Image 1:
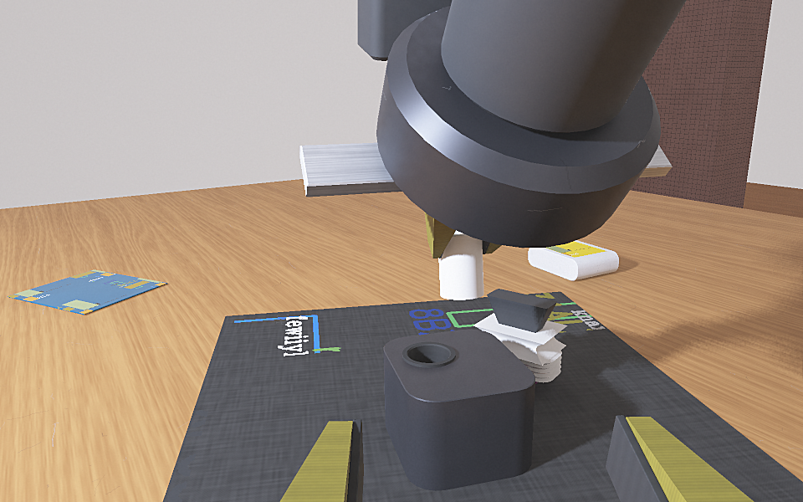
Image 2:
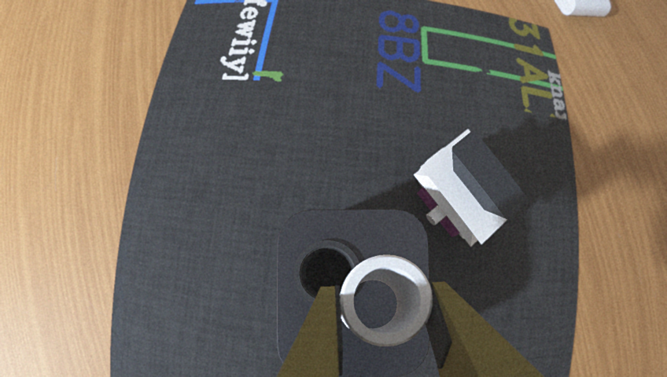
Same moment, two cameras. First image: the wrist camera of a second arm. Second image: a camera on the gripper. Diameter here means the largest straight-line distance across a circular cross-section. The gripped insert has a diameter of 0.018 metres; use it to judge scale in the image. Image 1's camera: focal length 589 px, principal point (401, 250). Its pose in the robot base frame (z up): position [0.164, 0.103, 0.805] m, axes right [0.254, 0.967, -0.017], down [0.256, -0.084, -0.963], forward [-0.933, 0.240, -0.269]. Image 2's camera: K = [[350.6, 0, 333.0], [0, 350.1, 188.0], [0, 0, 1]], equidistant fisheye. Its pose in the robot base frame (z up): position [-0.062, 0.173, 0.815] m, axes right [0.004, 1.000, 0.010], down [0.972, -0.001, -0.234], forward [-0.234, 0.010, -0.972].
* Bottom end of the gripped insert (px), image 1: (462, 294)
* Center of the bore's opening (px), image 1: (428, 353)
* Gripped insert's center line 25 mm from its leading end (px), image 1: (459, 235)
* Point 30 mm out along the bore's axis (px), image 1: (428, 287)
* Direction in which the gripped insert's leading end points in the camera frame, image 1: [0.06, 0.99, 0.16]
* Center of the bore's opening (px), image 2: (327, 273)
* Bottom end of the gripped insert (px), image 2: (372, 304)
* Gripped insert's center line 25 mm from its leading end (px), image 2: (386, 300)
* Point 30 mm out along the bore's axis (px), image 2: (326, 274)
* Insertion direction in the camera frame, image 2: [-0.01, 0.23, 0.97]
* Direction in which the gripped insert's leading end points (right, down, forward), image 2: [0.00, 0.35, 0.94]
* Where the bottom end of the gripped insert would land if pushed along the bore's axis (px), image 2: (362, 296)
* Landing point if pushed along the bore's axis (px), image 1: (461, 357)
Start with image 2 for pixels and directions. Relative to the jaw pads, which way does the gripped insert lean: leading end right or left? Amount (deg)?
Right, 1 degree
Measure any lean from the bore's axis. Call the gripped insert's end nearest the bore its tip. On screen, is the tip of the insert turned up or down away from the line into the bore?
down
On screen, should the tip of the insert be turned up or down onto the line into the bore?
up
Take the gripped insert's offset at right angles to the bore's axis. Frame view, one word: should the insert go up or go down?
up
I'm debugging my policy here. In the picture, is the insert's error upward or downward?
Downward
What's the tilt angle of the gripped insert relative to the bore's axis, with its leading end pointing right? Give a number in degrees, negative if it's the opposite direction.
1
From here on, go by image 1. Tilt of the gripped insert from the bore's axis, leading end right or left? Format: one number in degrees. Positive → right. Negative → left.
3
